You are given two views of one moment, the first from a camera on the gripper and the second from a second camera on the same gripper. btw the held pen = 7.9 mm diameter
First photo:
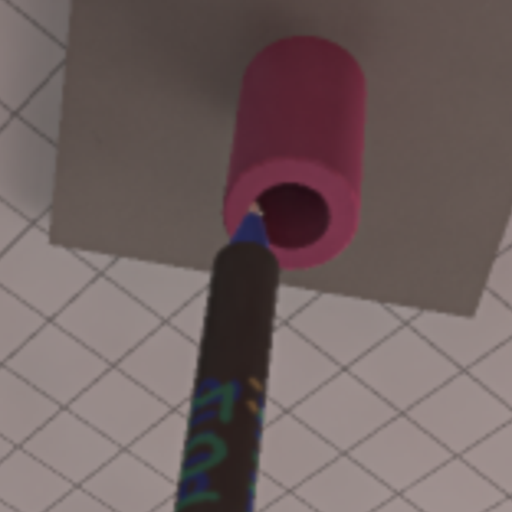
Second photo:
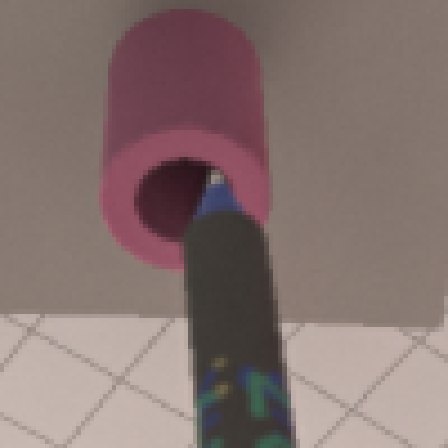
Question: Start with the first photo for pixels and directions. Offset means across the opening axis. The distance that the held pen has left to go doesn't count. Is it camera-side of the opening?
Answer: Yes.

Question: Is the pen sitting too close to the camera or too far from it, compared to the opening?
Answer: Too close

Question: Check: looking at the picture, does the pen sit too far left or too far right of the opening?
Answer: Too far left

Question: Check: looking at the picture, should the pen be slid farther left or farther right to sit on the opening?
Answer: Farther right

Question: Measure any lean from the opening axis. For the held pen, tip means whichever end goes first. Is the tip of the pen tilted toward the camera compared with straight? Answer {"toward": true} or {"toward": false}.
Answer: {"toward": false}

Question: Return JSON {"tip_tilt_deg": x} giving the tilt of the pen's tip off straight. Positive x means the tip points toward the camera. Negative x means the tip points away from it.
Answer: {"tip_tilt_deg": -2}

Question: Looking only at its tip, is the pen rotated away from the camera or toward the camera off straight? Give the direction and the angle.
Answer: Away from the camera, 2°
